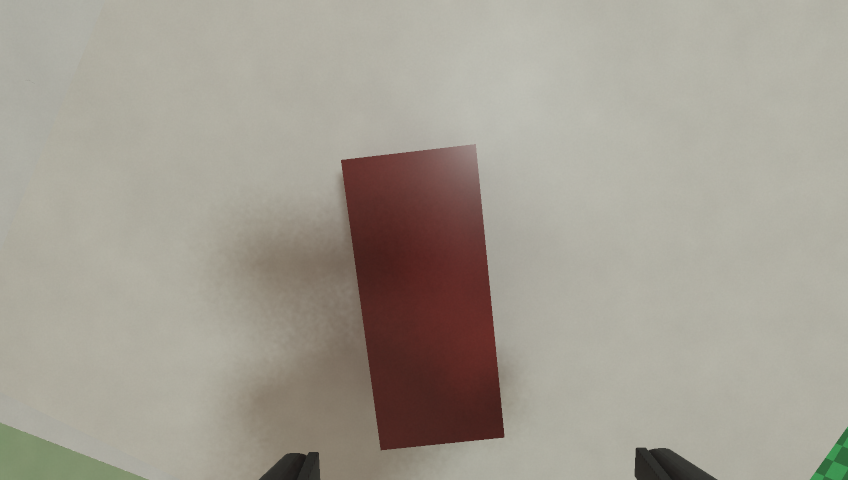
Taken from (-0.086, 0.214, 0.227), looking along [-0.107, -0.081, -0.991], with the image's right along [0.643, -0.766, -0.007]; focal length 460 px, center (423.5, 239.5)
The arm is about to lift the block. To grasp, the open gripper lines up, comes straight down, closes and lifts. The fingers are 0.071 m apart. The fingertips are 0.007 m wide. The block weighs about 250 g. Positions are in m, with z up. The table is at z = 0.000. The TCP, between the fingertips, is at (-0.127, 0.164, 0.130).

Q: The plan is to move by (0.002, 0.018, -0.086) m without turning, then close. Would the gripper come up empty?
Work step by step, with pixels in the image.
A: Open fingertips: (335, 305) and (510, 302)
Their height above the table: 0.045 m
Way in: clear.
Between the pads: nothing. They close 0.004 m short of it.
Answer: Yes
